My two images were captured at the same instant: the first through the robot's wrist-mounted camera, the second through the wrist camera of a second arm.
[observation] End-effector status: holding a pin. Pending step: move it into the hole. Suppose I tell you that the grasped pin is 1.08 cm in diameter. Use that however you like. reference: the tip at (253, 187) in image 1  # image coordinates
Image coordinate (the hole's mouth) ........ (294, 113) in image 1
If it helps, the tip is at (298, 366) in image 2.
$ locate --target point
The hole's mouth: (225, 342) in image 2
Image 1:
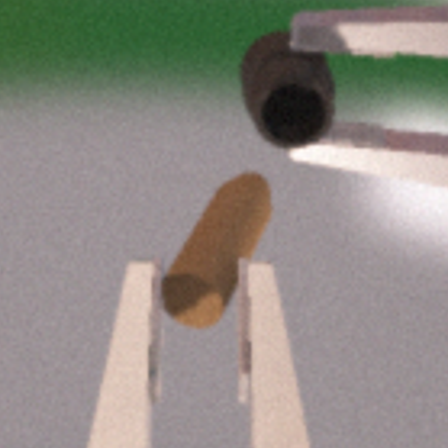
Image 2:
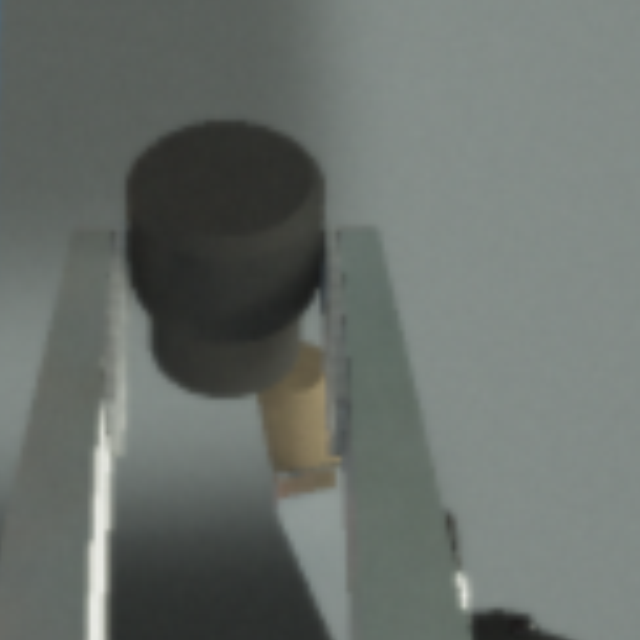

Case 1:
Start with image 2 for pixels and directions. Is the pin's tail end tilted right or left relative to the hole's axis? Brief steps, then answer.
Tip at (298, 366)
30 mm back along its center line: (305, 442)
If it were straight, that would be at (289, 508)
The difference has a component of 14.6 px right
At about 7.37 px/mm, that's 14.6 / 7.37 = 2.0 mm
Its tail end leans asin(2.0 / 30) = 4° that way, so its tip points left
Answer: right
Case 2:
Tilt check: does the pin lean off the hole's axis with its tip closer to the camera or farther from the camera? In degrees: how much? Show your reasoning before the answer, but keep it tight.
Tip at (298, 366)
30 mm back along its center line: (305, 442)
If it were straight, that would be at (289, 508)
The difference has a component of 59.6 px farther from the camera
At about 5.98 px/mm, that's 59.6 / 5.98 = 10.0 mm
Its tail end leans asin(10.0 / 30) = 19° that way, so its tip points closer to the camera
Answer: closer, 19 degrees
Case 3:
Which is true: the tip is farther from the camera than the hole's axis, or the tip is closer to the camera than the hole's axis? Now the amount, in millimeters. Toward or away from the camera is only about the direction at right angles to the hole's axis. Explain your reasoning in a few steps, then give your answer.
Image 2: tip at (298, 366), hole at (225, 342)
Image 1: tip at (253, 187), hole at (294, 113)
Let g be the gap along the axis, d the offset away from image 2's camera, and s the offset to the right in image 2
s ≈ 8.2 mm
In image 2 it looks 2.9 mm out along the axis: 0.65 g - 0.76 d + 0.03 s = 2.9
In image 1 it looks -10.4 mm across the axis (right is positive): -0.98 d - 0.21 s = -10.4
Solving: g = 14.4 mm, d = 8.9 mm
Answer: farther, 8.9 mm
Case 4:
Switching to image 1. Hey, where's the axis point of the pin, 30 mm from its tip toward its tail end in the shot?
(198, 285)
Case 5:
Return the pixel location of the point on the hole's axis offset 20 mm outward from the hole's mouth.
(304, 160)
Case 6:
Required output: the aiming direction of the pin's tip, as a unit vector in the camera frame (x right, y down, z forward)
[0.36, -0.58, 0.73]
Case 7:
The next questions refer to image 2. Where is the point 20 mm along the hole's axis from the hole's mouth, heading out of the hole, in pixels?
(225, 453)
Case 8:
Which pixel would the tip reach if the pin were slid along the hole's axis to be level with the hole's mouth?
(303, 283)
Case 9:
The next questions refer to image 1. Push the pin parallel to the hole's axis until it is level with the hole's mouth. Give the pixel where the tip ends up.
(249, 152)
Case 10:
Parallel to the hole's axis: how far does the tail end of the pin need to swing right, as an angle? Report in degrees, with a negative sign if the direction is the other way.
20
